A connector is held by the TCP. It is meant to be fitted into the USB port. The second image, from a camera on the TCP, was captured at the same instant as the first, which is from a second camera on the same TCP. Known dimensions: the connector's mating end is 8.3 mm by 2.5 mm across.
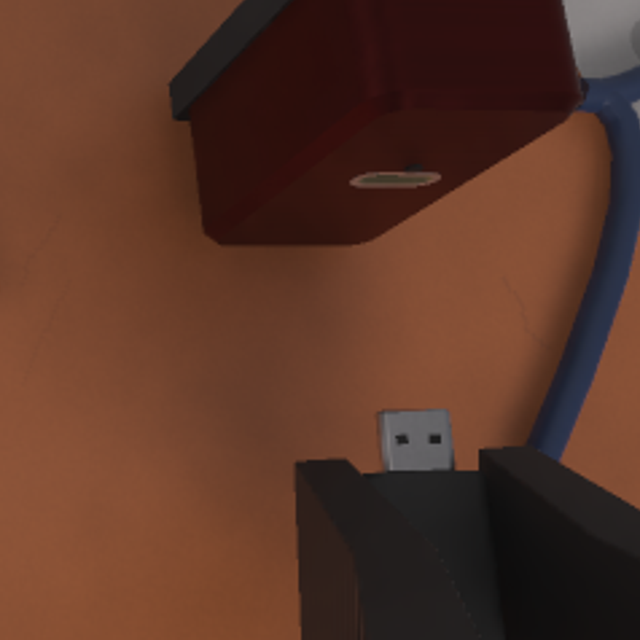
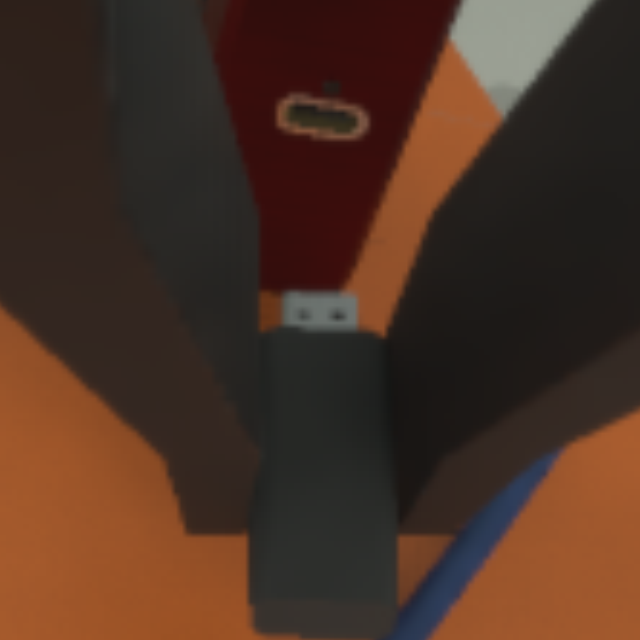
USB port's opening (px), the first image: [395, 179]
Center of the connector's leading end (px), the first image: [412, 410]
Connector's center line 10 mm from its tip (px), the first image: [421, 500]
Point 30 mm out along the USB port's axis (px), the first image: [436, 435]
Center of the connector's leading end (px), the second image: [319, 299]
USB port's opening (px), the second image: [321, 118]
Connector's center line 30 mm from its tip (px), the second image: [322, 538]
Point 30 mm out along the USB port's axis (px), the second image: [336, 302]
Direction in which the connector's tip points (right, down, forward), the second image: [0.04, -0.82, 0.57]
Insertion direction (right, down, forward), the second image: [0.01, -0.79, 0.62]
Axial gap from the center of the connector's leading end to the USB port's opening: 26.6 mm
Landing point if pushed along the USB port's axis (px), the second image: [308, 138]
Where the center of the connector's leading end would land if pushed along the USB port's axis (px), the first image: [377, 187]
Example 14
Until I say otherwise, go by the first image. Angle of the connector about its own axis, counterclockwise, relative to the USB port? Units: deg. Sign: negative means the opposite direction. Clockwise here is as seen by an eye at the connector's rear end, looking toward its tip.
11.7
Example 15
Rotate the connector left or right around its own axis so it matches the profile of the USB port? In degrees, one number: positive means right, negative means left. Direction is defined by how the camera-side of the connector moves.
11.7
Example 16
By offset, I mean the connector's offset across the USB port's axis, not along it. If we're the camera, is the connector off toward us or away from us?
away from us
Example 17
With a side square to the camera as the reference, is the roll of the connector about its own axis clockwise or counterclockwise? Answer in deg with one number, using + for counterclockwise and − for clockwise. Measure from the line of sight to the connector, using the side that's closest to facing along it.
-16.8
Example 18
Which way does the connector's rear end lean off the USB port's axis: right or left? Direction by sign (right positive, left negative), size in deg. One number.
-3.0
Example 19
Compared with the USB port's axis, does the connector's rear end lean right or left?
Left
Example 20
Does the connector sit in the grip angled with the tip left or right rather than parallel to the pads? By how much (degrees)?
Right, 2.5°
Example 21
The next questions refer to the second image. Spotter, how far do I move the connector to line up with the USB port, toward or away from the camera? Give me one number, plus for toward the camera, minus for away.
+2.7 mm
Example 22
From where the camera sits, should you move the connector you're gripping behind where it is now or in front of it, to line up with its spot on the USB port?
In front
